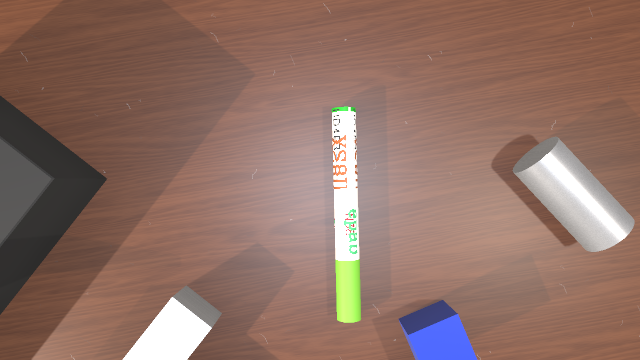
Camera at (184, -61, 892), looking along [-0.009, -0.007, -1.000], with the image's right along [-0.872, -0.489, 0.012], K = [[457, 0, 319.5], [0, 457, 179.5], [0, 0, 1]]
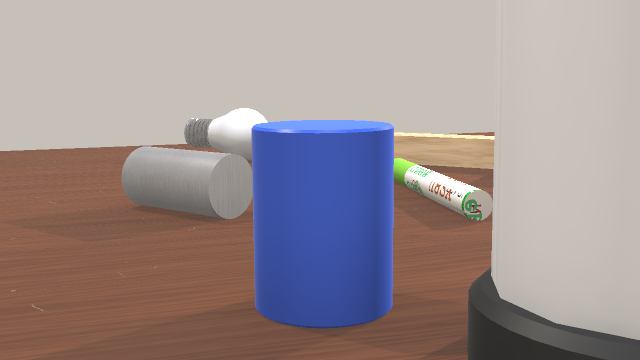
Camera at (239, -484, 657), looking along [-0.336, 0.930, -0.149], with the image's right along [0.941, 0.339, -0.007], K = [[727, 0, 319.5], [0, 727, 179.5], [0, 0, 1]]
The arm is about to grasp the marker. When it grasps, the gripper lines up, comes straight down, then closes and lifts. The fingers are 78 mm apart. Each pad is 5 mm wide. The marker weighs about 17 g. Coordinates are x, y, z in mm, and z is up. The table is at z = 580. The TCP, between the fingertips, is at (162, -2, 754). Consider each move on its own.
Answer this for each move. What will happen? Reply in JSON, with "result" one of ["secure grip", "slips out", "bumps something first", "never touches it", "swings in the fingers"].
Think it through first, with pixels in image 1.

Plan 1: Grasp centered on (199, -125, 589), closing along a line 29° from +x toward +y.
Open fingertips: (283, 85) and (401, 85)
Their height above the table: 9 mm
Way in: clear.
Between the pads: nothing. They close 12 mm to the side of it.
Answer: {"result": "never touches it"}

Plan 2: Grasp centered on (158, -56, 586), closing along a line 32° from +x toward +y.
Open fingertips: (286, 208) and (402, 204)
Their height above the table: 6 mm
Way in: clear.
The fingers overlap it by 11 mm from their tips.
Width at the pads: 15 mm
Once gripped, the pads press on it head-on.
Weight: about 17 g
Center of mass: (346, 214), 5 mm horizontally from the middle of where it's gripped
The pads can hold that.
Answer: {"result": "secure grip"}

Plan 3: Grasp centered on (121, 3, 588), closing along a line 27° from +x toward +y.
Open fingertips: (291, 308) and (408, 313)
Their height above the table: 8 mm
Way in: a finger hits the plastic cube at (422, 328).
Answer: {"result": "bumps something first"}
